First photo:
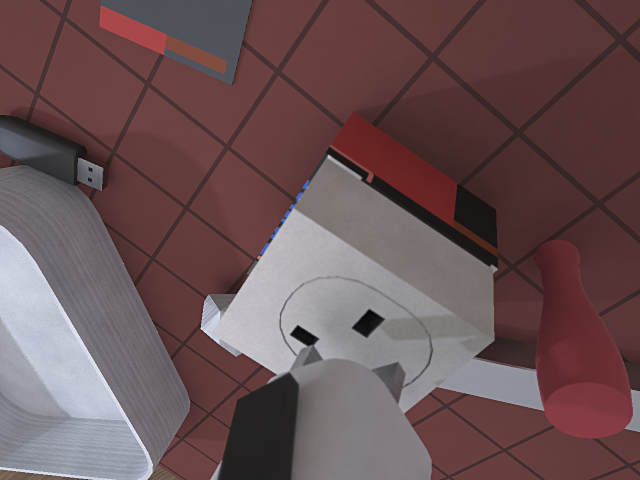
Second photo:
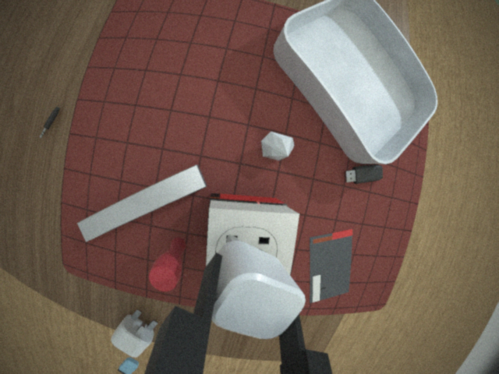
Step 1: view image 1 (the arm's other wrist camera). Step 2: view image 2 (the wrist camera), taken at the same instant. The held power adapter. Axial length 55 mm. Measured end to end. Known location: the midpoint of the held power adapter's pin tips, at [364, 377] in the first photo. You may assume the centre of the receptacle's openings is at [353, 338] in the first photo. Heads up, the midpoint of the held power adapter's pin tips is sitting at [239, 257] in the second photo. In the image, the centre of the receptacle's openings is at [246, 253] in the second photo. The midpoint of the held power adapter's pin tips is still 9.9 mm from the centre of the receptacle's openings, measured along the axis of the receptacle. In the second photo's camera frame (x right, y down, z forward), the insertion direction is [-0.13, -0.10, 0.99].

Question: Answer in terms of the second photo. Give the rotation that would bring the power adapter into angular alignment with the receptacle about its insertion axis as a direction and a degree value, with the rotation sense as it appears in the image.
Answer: anticlockwise 26 deg
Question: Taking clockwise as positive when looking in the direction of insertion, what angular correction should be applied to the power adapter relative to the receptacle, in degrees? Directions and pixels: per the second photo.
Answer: -26°
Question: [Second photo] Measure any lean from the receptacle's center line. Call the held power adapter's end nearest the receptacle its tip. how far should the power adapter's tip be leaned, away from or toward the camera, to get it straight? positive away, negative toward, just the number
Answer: +4°
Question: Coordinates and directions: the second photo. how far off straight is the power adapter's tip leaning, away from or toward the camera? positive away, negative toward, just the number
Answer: -4°
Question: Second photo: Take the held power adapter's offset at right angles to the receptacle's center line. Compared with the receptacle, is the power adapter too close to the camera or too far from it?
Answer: Too close
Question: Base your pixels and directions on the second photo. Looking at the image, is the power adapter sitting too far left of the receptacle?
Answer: Yes
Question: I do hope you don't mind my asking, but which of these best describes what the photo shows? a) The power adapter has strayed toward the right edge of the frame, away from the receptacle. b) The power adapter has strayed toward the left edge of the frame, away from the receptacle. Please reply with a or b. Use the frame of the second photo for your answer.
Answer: b
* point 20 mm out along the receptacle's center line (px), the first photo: [336, 393]
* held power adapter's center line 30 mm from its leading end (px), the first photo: [332, 469]
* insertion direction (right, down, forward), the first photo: [0.26, -0.52, 0.82]
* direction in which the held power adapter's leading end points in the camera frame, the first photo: [0.30, -0.44, 0.85]
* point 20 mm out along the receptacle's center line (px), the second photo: [250, 265]
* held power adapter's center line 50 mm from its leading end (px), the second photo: [258, 305]
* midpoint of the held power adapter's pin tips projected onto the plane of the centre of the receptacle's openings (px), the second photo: [237, 252]
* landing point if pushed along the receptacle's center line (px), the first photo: [371, 351]
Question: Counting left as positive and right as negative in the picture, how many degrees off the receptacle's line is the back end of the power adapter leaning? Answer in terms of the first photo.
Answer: 3°
